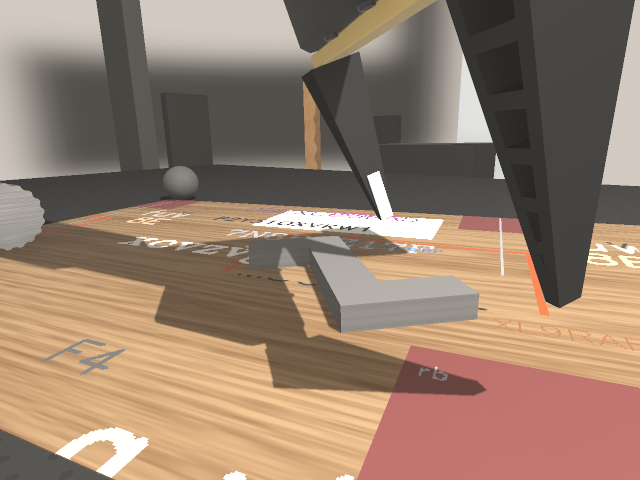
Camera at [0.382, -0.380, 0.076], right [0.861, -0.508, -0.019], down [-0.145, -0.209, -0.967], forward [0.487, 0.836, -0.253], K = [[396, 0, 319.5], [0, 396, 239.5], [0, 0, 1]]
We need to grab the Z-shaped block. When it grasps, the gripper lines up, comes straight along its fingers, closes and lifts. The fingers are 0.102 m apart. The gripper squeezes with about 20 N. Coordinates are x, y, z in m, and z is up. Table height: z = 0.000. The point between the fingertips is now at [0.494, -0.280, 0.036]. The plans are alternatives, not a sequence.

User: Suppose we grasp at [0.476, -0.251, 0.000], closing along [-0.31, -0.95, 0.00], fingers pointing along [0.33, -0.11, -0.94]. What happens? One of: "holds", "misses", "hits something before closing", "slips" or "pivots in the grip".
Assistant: hits something before closing

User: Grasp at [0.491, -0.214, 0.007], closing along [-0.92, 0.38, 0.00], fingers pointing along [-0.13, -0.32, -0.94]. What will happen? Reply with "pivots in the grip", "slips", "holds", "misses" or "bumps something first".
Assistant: holds

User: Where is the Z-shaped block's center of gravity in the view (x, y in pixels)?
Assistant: [339, 272]

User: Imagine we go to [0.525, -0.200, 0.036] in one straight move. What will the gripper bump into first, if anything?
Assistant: Nothing

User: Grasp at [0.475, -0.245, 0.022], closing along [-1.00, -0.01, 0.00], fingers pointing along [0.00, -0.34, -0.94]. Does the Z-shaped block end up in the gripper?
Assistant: No

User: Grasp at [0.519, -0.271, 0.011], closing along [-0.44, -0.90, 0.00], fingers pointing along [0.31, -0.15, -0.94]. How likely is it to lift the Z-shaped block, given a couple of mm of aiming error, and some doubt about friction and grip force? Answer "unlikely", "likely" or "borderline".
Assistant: borderline

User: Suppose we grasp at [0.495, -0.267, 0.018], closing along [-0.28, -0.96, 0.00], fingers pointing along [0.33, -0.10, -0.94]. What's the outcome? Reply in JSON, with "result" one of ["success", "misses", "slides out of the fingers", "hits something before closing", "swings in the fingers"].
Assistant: {"result": "misses"}

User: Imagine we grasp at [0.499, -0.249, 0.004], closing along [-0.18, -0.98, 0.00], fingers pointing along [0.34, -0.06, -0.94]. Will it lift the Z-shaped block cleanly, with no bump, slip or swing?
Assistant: No
